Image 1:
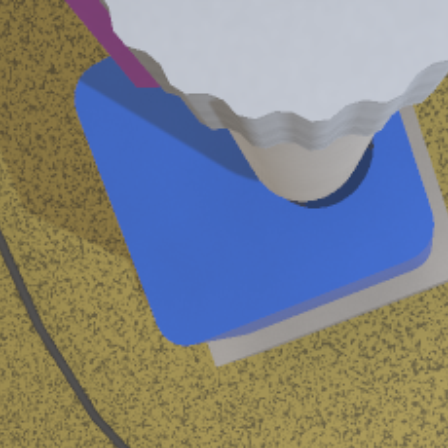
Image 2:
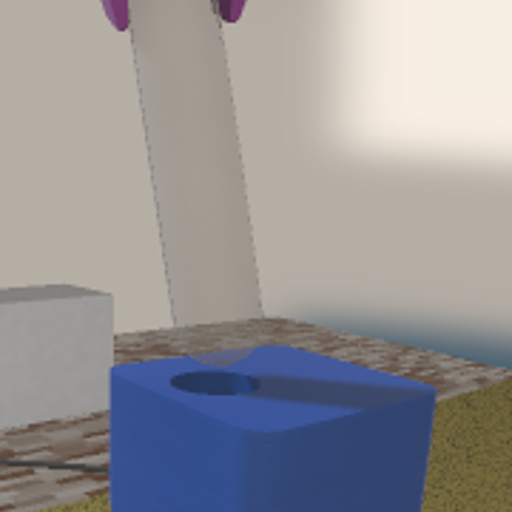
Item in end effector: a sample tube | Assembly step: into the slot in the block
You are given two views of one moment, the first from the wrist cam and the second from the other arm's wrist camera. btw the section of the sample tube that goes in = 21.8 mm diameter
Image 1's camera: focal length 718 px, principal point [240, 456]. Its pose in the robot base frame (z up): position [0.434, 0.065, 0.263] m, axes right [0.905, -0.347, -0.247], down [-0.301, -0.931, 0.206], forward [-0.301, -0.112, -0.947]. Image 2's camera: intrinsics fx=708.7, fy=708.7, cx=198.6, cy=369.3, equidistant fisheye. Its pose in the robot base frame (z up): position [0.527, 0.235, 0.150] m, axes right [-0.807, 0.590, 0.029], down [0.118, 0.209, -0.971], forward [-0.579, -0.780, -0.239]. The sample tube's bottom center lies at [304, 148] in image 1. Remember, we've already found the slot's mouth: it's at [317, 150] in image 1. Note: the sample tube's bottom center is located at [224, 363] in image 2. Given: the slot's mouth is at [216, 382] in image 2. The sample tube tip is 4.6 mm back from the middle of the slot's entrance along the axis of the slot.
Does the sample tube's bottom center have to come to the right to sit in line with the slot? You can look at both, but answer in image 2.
No
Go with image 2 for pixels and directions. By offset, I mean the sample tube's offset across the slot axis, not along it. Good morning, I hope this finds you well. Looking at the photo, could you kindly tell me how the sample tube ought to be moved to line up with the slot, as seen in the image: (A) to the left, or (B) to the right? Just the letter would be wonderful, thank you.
A
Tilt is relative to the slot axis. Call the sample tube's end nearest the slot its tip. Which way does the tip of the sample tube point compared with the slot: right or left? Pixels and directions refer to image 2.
Right
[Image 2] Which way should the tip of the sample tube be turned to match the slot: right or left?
Left
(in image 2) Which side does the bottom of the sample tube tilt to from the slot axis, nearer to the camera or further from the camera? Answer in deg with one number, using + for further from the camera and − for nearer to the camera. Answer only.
-0.4
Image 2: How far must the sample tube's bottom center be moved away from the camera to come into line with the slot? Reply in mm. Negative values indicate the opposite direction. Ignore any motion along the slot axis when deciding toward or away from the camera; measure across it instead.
-1
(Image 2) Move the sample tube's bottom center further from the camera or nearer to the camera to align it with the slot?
Nearer
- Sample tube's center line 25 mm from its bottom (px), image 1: [304, 126]
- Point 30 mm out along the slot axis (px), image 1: [291, 115]
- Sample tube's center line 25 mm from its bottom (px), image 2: [210, 262]
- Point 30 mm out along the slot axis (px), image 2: [220, 260]
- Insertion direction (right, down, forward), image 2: [-0.03, 0.97, 0.24]
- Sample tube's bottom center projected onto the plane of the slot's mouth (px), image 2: [223, 381]
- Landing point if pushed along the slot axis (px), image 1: [308, 152]
